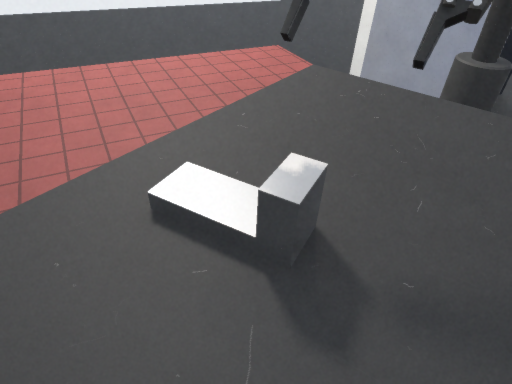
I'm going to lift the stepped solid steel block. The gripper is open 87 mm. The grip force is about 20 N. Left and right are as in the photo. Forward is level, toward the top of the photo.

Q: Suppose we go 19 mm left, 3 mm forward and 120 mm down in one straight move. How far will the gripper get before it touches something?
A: All the way
